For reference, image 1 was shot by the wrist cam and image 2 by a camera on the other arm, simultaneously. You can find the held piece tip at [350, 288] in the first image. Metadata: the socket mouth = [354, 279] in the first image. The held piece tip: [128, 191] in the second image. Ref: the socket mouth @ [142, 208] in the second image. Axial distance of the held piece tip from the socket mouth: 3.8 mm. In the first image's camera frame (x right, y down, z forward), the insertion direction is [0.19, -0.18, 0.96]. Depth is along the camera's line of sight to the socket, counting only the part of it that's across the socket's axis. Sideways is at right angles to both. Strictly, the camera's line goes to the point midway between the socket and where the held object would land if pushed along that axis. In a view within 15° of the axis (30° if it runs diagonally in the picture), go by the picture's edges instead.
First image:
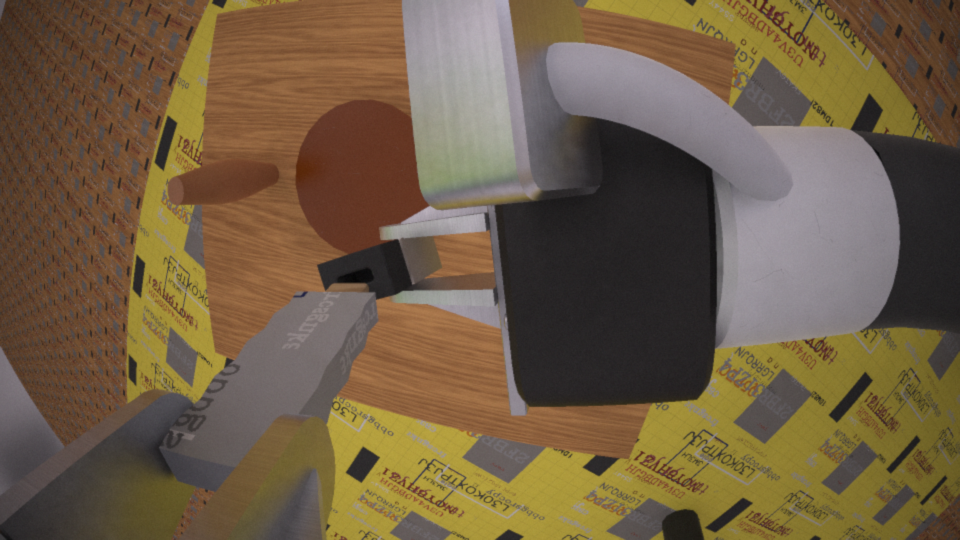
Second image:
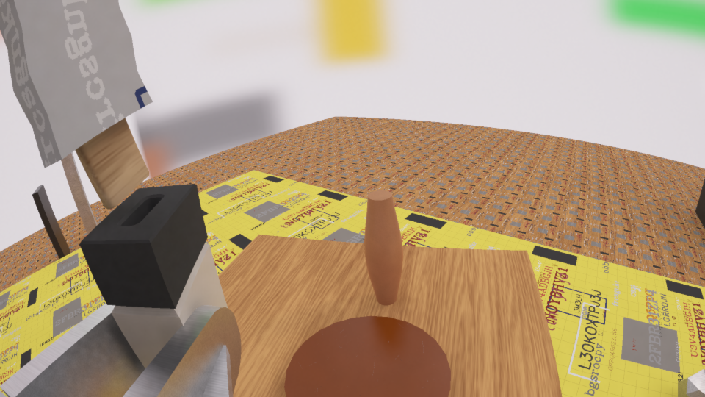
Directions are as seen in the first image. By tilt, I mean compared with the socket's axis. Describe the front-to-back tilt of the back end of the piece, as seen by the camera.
Leaning toward the camera
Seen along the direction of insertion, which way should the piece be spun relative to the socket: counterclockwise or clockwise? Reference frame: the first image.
It should be spun counterclockwise.
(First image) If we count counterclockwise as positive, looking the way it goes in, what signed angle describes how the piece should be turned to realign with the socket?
17.3°
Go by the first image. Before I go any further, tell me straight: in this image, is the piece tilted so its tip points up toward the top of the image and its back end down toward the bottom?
Yes
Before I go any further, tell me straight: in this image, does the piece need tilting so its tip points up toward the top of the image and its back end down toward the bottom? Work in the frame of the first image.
No
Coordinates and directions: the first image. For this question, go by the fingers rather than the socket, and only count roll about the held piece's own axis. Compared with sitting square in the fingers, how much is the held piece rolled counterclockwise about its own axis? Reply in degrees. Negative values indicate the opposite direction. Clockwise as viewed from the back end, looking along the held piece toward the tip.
1.4
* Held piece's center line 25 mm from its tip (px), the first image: [319, 328]
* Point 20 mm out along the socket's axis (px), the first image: [317, 294]
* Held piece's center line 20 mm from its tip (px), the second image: [84, 91]
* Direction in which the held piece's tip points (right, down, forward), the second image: [0.18, 0.82, 0.54]
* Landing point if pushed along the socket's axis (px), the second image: [133, 209]
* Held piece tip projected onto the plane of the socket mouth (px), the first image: [356, 285]
